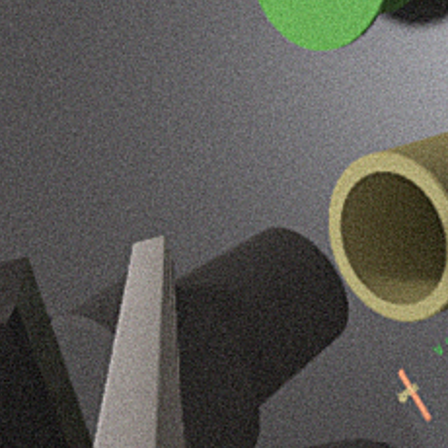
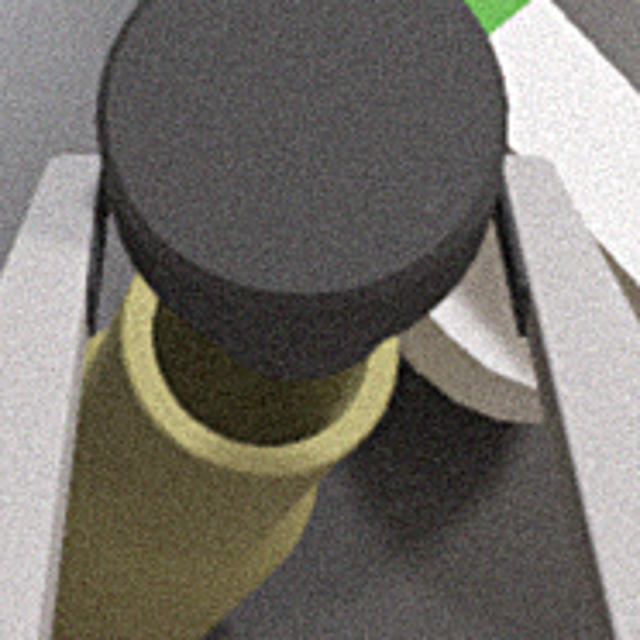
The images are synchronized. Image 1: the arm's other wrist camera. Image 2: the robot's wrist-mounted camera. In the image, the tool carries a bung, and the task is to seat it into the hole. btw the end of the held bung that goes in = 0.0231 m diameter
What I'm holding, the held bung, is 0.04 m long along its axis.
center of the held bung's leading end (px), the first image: [297, 285]
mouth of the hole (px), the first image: [391, 238]
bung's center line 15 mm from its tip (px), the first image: [232, 331]
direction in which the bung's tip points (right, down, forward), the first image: [0.72, -0.48, 0.50]
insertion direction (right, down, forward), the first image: [0.77, -0.27, 0.58]
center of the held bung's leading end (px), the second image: [299, 273]
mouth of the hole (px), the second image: [261, 337]
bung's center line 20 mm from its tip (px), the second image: [300, 198]
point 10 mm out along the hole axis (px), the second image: [282, 308]
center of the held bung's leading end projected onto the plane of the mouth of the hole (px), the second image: [246, 348]
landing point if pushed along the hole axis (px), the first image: [397, 248]

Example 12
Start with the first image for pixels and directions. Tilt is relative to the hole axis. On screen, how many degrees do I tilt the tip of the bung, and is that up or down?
12°, down

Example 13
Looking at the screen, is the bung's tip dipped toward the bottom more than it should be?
No

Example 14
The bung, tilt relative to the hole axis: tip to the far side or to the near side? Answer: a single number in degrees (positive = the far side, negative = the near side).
-5

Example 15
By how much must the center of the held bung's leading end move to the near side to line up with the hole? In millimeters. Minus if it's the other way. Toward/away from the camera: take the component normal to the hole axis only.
-1
